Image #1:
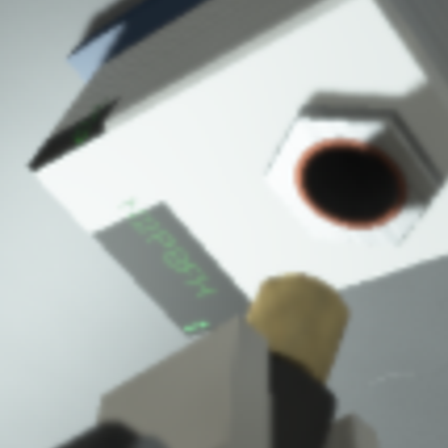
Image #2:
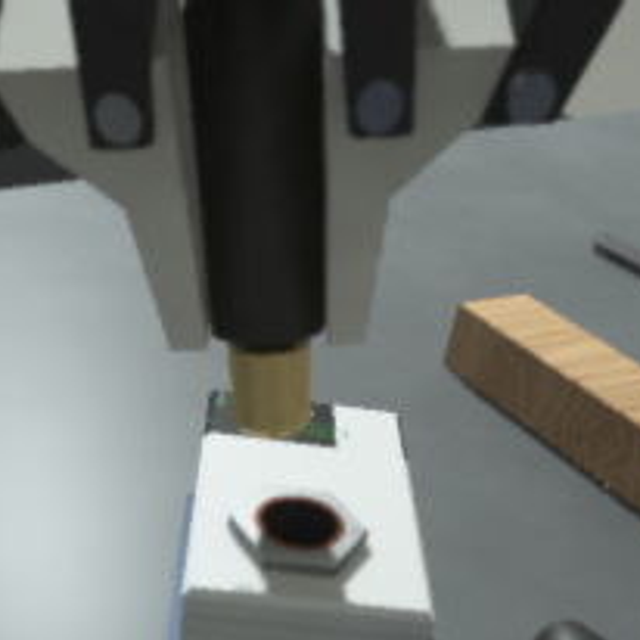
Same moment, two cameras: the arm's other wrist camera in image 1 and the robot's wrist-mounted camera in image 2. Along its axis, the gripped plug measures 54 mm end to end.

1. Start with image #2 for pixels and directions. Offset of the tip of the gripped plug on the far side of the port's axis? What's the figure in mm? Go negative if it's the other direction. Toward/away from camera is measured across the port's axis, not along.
7
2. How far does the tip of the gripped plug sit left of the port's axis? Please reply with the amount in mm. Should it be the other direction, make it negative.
6
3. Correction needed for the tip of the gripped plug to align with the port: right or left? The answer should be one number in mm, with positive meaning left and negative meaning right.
-6
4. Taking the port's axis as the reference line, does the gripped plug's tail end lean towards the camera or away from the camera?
away
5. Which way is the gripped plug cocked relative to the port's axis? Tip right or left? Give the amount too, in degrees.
right, 10°
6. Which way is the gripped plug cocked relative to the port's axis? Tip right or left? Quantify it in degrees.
right, 10°
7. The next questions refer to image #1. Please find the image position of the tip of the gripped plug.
x=308, y=290
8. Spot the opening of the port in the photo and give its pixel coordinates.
x=349, y=185
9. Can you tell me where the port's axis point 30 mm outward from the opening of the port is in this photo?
x=281, y=358
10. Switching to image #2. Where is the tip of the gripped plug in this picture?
x=272, y=430
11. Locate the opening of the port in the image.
x=299, y=521
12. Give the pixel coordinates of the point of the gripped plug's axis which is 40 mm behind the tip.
x=256, y=91
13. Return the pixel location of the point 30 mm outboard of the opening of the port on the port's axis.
x=332, y=327
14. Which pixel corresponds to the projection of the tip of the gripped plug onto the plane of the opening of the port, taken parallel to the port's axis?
x=265, y=492
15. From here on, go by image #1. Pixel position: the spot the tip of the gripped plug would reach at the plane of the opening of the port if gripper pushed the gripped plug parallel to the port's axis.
x=330, y=233
